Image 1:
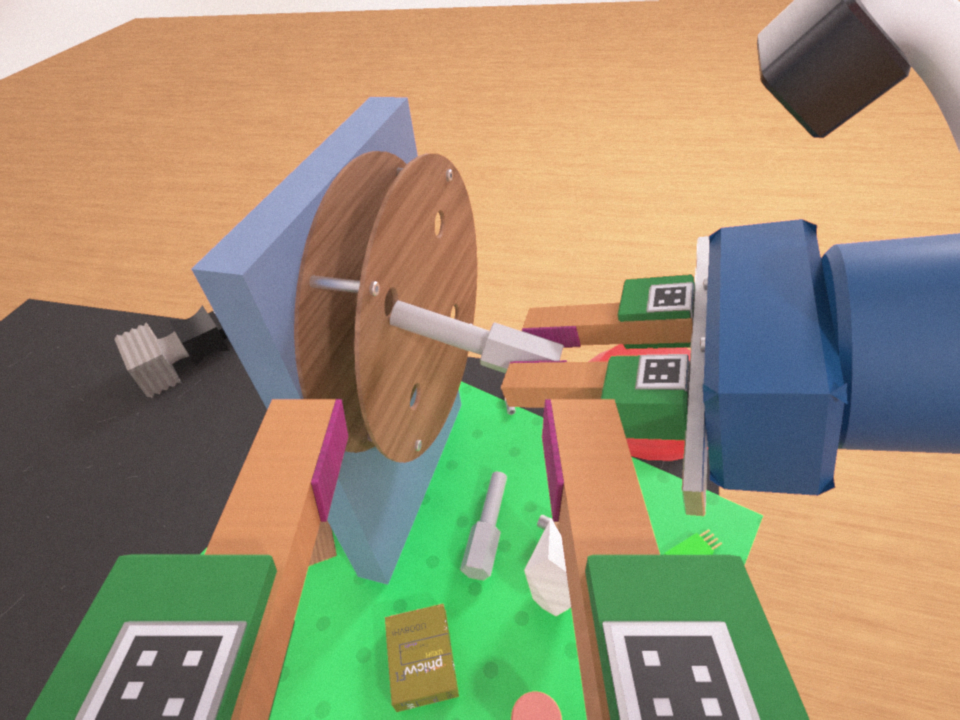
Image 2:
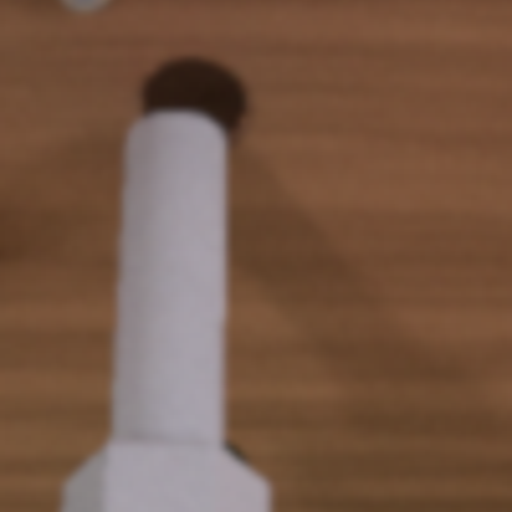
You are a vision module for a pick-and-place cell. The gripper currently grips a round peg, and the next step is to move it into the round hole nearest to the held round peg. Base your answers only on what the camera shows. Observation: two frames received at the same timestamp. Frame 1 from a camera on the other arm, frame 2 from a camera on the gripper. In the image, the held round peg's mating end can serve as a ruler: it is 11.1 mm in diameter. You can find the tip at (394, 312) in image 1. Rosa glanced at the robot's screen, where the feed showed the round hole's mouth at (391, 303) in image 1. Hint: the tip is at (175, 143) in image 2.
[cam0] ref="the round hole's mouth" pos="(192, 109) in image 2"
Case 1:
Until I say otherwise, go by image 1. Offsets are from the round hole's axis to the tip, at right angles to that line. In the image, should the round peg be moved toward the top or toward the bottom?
Top

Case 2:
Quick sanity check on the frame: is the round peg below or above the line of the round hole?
Below

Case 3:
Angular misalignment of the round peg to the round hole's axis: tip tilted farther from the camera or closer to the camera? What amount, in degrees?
closer, 11°

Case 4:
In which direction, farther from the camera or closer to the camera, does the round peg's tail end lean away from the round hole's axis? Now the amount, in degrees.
farther, 11°

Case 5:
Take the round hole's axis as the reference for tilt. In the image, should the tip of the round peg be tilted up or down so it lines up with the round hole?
down

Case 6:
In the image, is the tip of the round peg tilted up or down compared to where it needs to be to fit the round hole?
up

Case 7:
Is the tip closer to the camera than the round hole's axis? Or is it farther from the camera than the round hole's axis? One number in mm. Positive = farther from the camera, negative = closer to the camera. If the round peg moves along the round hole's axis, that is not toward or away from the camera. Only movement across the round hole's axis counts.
1

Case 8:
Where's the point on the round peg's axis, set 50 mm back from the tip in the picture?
(503, 349)

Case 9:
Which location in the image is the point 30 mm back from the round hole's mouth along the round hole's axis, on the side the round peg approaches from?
(456, 311)

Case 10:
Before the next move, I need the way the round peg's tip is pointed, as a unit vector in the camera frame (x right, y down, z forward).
[-0.94, -0.32, 0.08]

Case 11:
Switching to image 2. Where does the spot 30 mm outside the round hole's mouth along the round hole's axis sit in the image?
(184, 282)

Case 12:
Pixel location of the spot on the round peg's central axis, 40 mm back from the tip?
(166, 459)

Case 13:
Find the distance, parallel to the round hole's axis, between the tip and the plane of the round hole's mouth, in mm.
2 mm

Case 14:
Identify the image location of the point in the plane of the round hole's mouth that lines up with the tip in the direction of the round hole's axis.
(176, 135)

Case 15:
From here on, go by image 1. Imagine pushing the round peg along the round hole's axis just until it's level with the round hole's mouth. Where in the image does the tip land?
(391, 312)

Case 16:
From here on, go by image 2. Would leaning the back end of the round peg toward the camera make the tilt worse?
No
